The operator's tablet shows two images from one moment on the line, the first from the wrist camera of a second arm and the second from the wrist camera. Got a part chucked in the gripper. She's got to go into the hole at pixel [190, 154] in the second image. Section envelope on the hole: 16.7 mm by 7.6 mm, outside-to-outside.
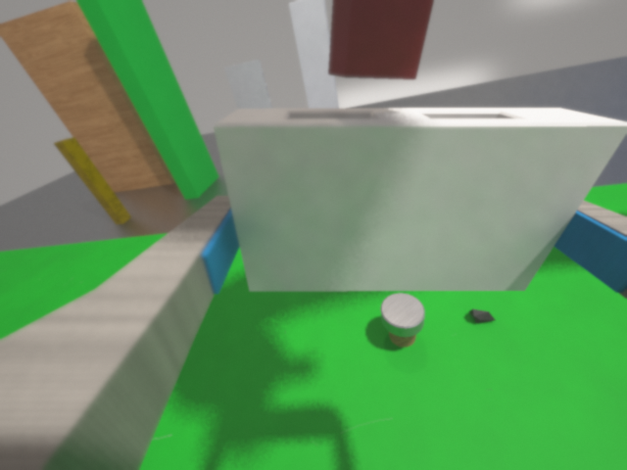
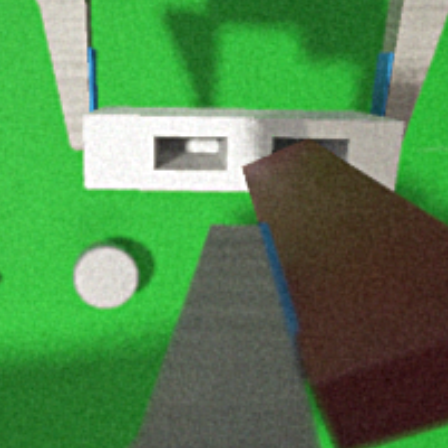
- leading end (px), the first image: (372, 77)
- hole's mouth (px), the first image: (468, 114)
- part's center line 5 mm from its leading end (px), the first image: (377, 44)
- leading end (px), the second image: (279, 166)
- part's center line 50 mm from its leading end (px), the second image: (318, 217)
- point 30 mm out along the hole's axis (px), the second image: (193, 174)
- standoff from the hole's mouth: 6.1 mm
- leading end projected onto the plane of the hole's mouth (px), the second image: (275, 162)
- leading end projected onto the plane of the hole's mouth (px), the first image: (368, 113)

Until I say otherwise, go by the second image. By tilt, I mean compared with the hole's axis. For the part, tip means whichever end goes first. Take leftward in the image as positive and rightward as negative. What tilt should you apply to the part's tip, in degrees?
3°

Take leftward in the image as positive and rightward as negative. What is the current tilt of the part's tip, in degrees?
-3°

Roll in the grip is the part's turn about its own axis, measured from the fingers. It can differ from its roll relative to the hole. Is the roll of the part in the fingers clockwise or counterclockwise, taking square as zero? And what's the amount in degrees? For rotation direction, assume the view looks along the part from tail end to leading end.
counterclockwise, 24 degrees

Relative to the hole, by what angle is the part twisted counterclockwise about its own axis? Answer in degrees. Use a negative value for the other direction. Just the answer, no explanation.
24

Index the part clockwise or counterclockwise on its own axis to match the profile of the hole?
clockwise

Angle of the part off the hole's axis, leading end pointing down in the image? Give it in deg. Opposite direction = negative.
0

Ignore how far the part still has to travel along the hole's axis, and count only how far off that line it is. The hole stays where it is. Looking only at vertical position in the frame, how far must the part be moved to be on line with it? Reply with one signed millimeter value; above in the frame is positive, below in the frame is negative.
+1.7 mm

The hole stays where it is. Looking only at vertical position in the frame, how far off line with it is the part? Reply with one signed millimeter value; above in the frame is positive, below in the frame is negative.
-1.7 mm

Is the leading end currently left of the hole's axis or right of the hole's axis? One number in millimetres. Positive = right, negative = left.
19.0

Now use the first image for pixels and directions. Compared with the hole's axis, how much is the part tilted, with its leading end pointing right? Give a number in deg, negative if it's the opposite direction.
-3

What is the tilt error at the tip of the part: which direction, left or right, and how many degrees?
Left, 3°
